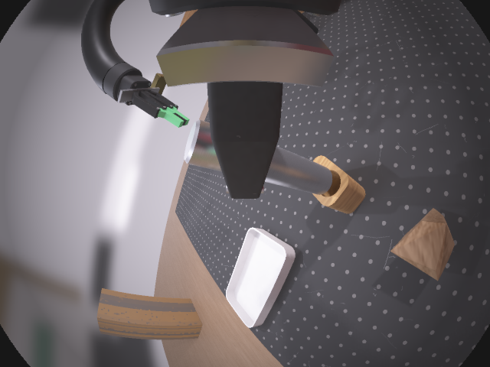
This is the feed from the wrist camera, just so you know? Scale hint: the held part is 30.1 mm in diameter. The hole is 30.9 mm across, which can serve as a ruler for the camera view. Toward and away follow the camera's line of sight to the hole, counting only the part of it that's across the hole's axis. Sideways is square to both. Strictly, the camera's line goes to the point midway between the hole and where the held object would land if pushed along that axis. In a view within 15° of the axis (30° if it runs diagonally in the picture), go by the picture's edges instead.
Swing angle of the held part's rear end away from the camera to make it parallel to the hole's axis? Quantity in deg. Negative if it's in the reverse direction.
-2

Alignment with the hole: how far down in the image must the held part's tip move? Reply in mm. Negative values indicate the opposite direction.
-1.3
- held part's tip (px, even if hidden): (321, 180)
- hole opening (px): (328, 183)
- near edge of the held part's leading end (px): (330, 185)
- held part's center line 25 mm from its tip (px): (306, 175)
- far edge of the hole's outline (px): (319, 178)
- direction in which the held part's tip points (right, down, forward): [0.86, 0.19, 0.47]
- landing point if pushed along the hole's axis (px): (328, 184)
